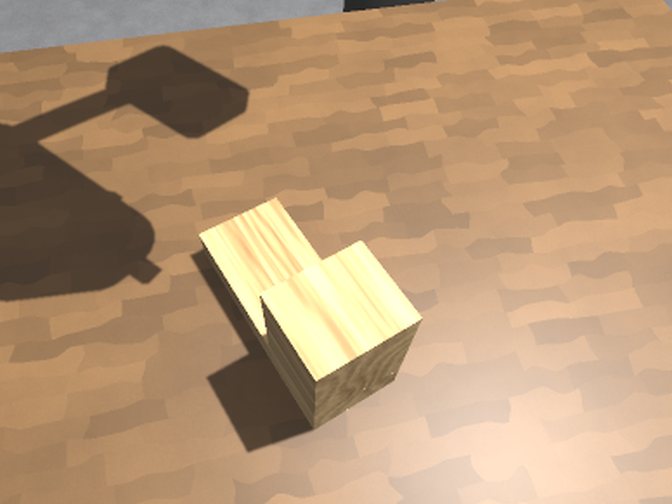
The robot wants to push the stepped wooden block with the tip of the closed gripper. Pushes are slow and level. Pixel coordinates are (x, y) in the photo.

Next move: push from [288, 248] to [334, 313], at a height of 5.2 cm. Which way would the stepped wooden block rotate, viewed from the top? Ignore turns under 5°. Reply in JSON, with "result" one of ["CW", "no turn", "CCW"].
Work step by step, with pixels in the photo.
In the photo, it goes mostly down.
The center of mass is at [313, 318]. Projected to the push's height, it's at [313, 286].
The push's line passes through the center of mass.
Pushing down, through the center of mass, slides it with almost no turn.
Answer: {"result": "no turn"}
